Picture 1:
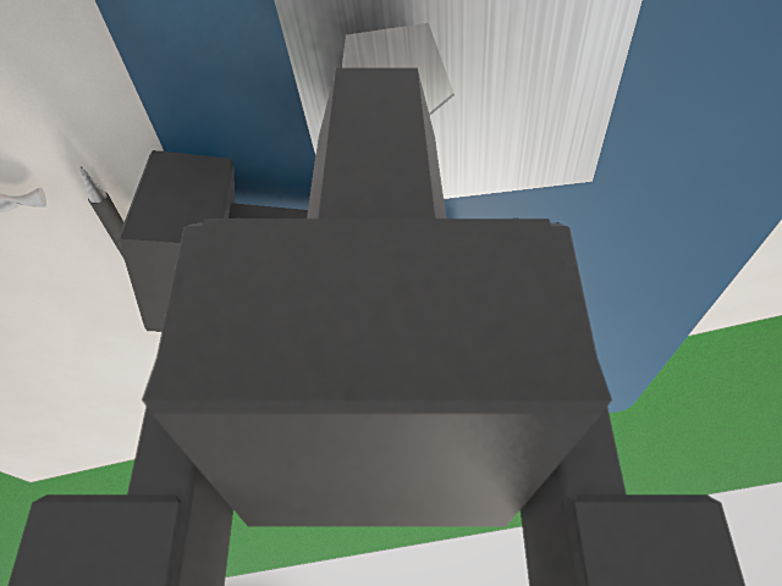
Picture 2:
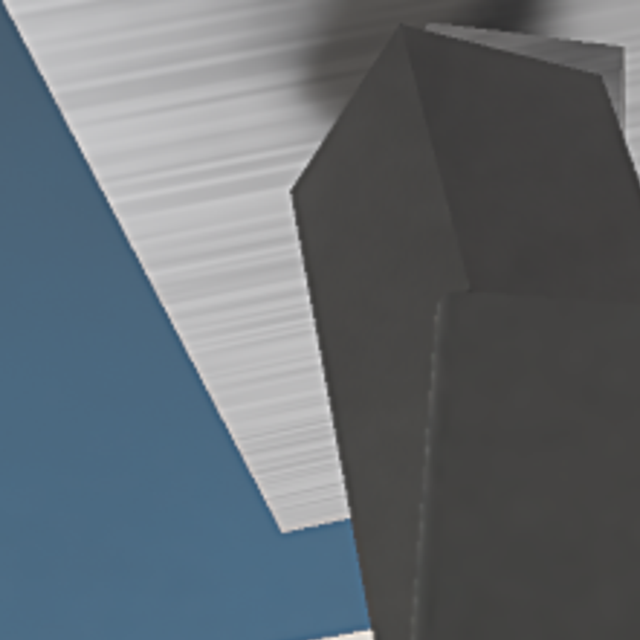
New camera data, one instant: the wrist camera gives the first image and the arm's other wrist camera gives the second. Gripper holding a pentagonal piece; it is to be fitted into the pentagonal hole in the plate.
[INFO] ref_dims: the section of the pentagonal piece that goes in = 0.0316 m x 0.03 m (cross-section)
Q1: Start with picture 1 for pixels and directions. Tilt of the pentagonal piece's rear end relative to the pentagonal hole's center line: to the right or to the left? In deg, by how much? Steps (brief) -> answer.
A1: Tip at (376, 118)
50 mm back along its center line: (376, 255)
If it were straight, that would be at (382, 254)
The difference has a component of 5.7 px to the left
At about 5.14 px/mm, that's 5.7 / 5.14 = 1.1 mm
Its rear end leans asin(1.1 / 50) = 1° that way, so its tip points to the right
Answer: 1° left
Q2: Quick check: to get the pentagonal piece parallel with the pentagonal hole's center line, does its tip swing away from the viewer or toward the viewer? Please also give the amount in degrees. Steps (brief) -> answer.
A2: If it were straight, the pentagonal piece would be seen about 30° from end-on
It's seen about 30° from end-on
Its rear end leans 30 - 30 = 0°
Answer: 0°
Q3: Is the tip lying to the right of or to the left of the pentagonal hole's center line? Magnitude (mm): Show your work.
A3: Tip at (376, 118), pentagonal hole at (392, 84)
Gap along the axis ≈ 6.6 mm
Pushed straight in, it lands at (376, 105)
Its miss has a component of 17.9 px to the left
Scale that way ≈ 3.76 px/mm
Offset = 17.9 / 3.76 = 4.8 mm
Answer: 4.8 mm left
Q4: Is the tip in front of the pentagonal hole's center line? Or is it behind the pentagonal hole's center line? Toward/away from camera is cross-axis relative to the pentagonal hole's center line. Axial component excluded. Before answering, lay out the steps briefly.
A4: Picture 1: tip at (376, 118), pentagonal hole at (392, 84)
Picture 2: tip at (458, 172), pentagonal hole at (499, 157)
Let g be the gap along the axis, d the offset away from picture 1's camera, and s the offset to the right in picture 1
s ≈ -4.8 mm
In picture 1 it looks 7.6 mm out along the axis: 0.44 g + 0.89 d + 0.04 s = 7.6
In picture 2 it looks 0.1 mm out along the axis: 0.66 g - 0.15 d + 0.73 s = 0.1
Solving: g = 6.7 mm, d = 5.4 mm
Answer: Behind
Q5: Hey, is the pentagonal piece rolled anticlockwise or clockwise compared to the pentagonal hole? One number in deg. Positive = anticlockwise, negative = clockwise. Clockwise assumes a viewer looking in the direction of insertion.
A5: -7
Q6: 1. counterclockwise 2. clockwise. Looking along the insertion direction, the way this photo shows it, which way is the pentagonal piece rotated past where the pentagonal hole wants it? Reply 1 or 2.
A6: 2
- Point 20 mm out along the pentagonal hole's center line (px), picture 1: (396, 125)
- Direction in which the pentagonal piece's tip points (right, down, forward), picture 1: [0.00, -0.77, 0.63]
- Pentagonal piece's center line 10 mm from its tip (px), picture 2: (478, 244)
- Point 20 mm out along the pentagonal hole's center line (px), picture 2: (541, 300)
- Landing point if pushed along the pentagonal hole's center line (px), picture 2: (446, 125)
